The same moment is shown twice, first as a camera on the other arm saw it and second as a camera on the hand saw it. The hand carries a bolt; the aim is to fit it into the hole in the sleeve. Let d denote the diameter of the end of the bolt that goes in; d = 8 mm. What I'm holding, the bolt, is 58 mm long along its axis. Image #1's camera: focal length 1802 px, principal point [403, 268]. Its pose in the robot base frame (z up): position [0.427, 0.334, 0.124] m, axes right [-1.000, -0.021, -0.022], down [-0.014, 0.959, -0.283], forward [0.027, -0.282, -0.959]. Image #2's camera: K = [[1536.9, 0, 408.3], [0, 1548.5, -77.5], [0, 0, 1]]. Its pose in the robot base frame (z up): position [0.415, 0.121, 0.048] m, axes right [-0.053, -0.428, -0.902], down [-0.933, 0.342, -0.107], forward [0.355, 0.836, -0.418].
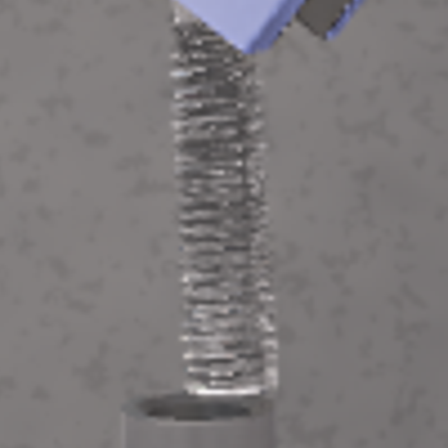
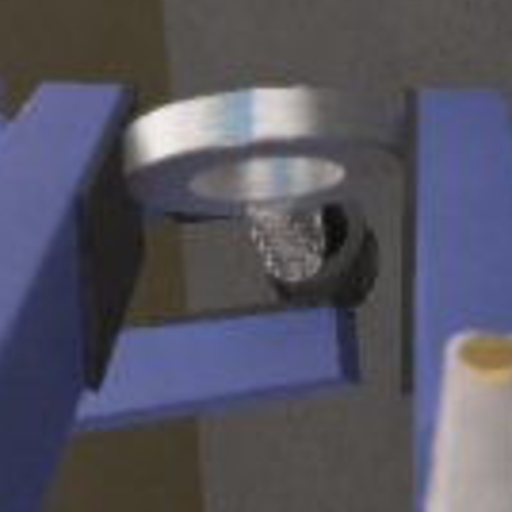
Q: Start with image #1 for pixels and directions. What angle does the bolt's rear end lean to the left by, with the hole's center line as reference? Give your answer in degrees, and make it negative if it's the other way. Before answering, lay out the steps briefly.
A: Tip at [232, 387]
20 mm back along its center line: [219, 148]
If it were straight, that would be at [231, 148]
The difference has a component of 12.1 px to the left
At about 12.25 px/mm, that's 12.1 / 12.25 = 1.0 mm
Its rear end leans asin(1.0 / 20) = 3° that way, so its tip points to the right
Answer: 3
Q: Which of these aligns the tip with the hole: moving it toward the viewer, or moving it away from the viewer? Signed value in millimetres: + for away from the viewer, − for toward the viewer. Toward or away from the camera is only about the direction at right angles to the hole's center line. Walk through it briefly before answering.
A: Tip at [232, 387], hole at [198, 406]
Gap along the axis ≈ 2.2 mm
Pushed straight in, it lands at [232, 412]
Its miss has a component of 7.2 px toward the viewer
Scale that way ≈ 2.71 px/mm
Offset = 7.2 / 2.71 = 2.7 mm
Answer: 2.7
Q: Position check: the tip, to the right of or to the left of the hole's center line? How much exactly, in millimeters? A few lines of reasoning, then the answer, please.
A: Tip at [232, 387], hole at [198, 406]
Gap along the axis ≈ 2.2 mm
Pushed straight in, it lands at [232, 412]
Its miss has a component of 33.6 px to the right
Scale that way ≈ 11.89 px/mm
Offset = 33.6 / 11.89 = 2.8 mm
Answer: right, 2.8 mm
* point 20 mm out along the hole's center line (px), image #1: [197, 172]
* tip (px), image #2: [294, 249]
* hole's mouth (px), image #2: [312, 226]
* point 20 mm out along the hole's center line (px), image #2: [302, 195]
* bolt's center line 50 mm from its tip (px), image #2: [260, 138]
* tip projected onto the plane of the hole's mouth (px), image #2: [295, 252]
